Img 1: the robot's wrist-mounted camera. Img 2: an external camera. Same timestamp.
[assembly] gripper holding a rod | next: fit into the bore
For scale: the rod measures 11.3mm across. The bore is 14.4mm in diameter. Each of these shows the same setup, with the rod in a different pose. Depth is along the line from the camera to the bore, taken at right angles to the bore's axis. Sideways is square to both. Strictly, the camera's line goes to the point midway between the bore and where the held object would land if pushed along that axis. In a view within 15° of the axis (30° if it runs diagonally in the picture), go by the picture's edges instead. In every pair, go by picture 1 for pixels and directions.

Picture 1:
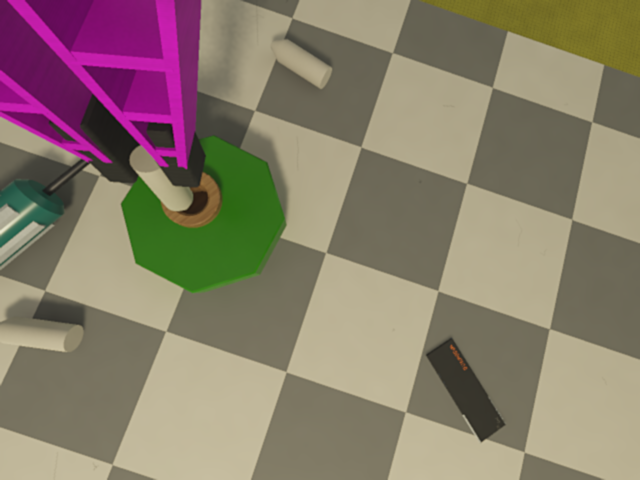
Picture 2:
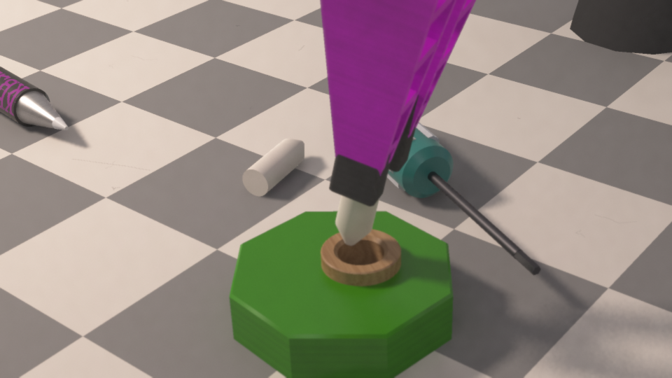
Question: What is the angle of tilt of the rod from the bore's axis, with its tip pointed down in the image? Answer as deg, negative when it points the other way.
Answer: +13
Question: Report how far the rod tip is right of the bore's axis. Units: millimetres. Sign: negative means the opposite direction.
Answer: -1.9
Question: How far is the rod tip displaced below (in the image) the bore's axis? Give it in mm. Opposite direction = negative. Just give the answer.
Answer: +4.2

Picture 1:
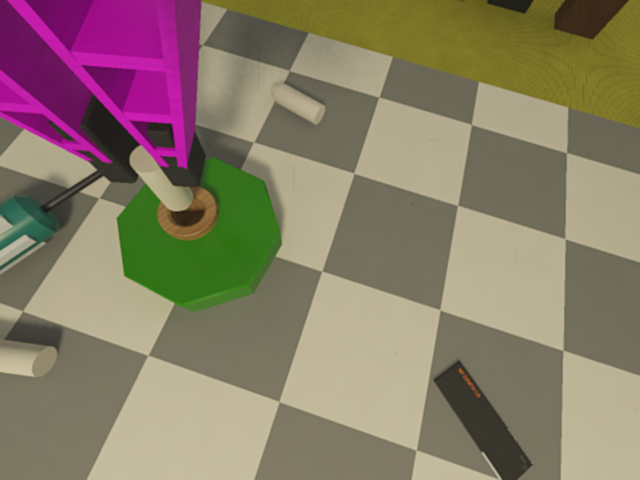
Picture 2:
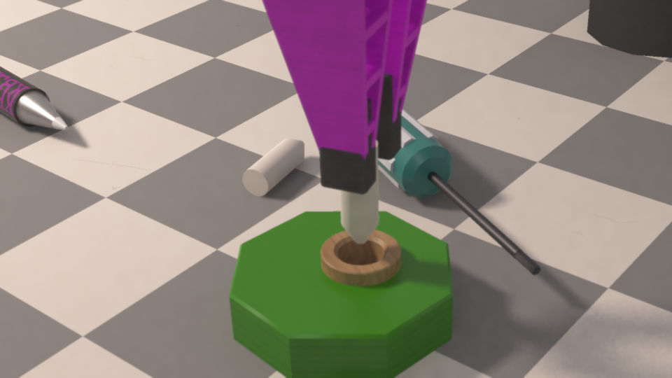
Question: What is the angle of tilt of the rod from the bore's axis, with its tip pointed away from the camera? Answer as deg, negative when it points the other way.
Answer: 0
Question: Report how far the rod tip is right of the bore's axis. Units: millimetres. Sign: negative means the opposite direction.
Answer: 0.0
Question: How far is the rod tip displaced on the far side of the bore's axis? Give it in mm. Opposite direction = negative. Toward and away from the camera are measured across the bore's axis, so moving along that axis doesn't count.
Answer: 0.0

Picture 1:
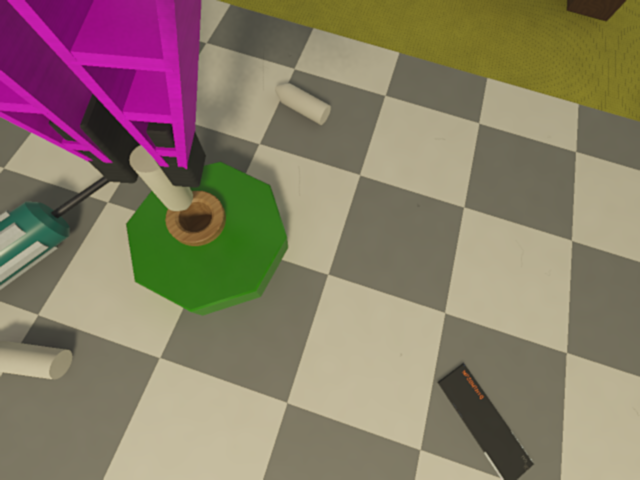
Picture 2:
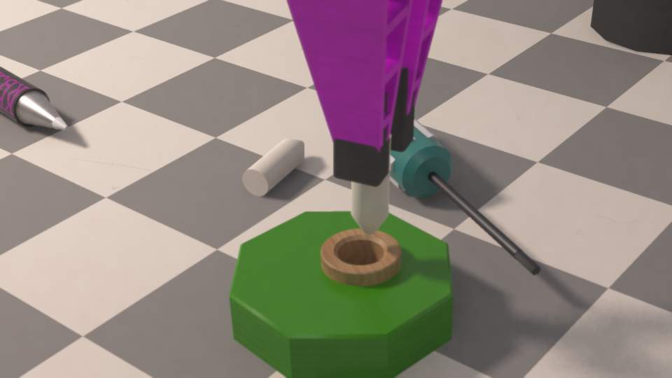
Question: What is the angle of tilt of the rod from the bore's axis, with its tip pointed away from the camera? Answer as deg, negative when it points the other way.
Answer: -1
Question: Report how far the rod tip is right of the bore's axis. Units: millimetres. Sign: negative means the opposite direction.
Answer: -0.7
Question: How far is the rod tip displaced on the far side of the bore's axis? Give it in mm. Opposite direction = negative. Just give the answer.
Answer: +3.3
